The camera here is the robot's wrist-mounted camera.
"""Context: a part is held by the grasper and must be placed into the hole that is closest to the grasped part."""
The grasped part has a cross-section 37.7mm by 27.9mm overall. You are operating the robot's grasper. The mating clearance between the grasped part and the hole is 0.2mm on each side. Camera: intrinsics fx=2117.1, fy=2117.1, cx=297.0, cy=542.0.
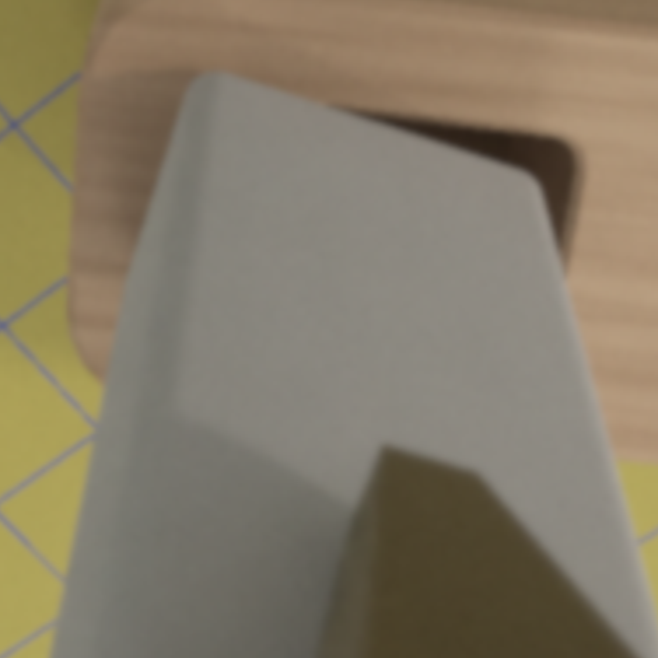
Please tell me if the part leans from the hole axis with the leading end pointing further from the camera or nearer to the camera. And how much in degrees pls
further, 2 degrees
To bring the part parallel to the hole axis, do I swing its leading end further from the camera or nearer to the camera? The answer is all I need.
nearer
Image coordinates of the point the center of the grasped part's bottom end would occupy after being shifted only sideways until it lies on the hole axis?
(379, 258)
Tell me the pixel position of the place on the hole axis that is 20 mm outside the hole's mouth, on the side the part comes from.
(384, 333)
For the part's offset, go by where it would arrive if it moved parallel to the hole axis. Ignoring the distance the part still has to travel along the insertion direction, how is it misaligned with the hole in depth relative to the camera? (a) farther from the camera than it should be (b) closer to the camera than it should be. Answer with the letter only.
b
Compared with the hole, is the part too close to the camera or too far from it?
Too close
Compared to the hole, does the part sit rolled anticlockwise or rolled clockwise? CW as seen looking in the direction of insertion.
clockwise
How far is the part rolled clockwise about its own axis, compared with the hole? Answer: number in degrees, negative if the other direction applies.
12
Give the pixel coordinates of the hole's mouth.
(379, 249)
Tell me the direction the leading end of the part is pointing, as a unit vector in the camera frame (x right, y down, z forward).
[0.01, -0.49, 0.87]
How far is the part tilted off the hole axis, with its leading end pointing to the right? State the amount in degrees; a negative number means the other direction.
0
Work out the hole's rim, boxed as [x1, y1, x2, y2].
[187, 101, 582, 387]
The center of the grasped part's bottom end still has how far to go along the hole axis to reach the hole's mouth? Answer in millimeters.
2.3 mm
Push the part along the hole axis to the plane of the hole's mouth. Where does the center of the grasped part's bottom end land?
(329, 234)
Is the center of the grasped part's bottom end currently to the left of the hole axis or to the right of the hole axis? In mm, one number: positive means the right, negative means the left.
-5.1
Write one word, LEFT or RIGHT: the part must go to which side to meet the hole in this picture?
RIGHT
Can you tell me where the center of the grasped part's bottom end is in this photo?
(329, 243)
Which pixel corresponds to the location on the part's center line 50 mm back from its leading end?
(334, 462)
